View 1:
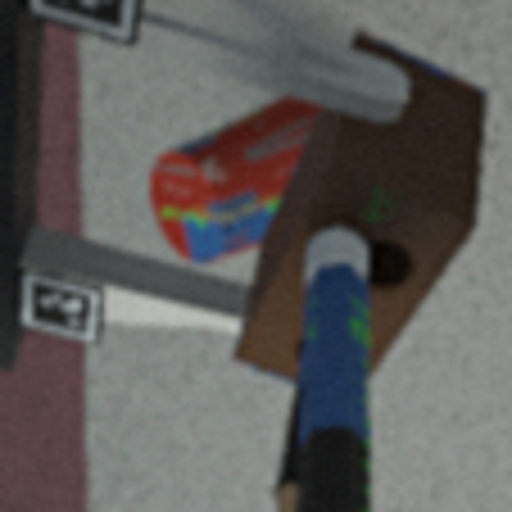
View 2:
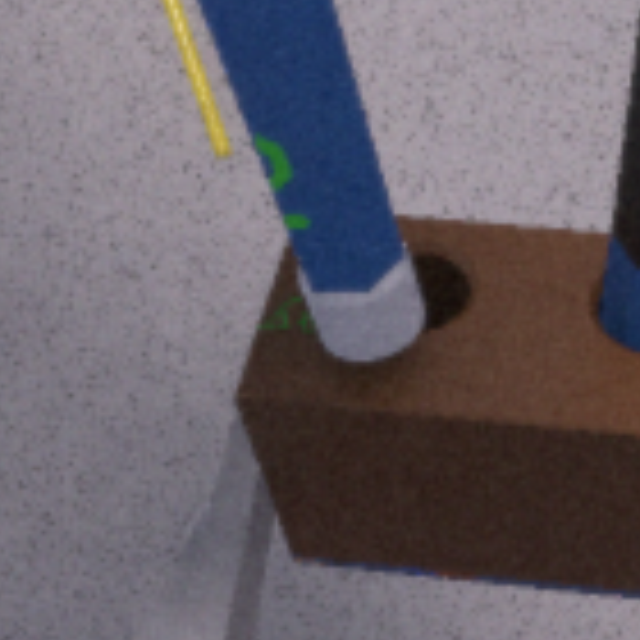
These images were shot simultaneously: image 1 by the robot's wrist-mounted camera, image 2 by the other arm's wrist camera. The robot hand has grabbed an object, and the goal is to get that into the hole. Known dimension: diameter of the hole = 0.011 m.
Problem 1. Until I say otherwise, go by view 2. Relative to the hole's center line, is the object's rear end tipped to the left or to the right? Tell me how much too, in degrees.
7.3 deg left
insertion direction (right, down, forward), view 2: [-0.01, 0.63, 0.78]
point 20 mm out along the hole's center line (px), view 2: (404, 138)
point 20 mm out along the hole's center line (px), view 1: (367, 354)
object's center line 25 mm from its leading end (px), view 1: (335, 351)
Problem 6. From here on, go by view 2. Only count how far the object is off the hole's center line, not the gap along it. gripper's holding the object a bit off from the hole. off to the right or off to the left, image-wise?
to the left
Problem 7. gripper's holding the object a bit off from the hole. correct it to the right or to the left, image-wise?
to the right
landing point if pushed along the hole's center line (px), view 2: (378, 349)
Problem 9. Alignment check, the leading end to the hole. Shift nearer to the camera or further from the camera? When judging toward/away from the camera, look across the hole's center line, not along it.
further
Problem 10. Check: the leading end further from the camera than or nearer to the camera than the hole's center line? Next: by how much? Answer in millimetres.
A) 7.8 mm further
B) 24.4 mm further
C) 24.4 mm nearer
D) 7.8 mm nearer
D
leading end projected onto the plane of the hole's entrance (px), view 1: (339, 238)
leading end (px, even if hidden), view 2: (374, 327)
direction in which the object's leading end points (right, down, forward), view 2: [0.13, 0.68, 0.72]
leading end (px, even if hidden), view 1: (336, 252)
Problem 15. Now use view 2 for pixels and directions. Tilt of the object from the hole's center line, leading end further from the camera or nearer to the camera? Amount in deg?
5.8 deg nearer
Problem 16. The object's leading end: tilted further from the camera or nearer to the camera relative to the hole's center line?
nearer
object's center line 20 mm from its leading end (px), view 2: (319, 163)
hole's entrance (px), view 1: (380, 268)
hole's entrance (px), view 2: (418, 285)
